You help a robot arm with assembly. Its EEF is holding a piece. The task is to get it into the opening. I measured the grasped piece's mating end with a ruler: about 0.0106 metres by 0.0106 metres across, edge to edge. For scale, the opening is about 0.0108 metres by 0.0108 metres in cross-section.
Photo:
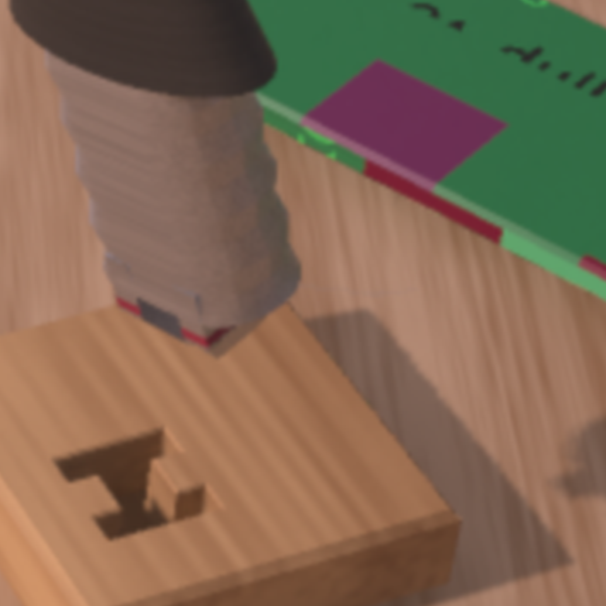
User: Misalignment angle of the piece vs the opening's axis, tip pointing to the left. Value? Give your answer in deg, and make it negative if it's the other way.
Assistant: -17
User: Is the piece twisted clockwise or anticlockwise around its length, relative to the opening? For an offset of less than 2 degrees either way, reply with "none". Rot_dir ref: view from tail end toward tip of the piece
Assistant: Anticlockwise
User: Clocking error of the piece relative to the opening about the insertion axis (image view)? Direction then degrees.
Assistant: CCW 18 deg
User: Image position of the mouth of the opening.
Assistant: (137, 482)
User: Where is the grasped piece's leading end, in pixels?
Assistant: (218, 332)
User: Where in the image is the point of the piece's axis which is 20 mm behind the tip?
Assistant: (168, 143)
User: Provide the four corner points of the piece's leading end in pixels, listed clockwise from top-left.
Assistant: (177, 339), (218, 305), (260, 325), (218, 359)
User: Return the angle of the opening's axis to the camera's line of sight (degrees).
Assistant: 47
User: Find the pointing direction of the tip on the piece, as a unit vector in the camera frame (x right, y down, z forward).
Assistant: [0.29, 0.72, 0.63]
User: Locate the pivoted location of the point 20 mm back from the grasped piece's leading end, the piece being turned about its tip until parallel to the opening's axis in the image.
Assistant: (244, 142)
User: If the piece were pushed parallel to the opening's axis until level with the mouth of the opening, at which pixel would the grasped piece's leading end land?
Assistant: (196, 491)
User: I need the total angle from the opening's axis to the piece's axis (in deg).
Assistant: 17
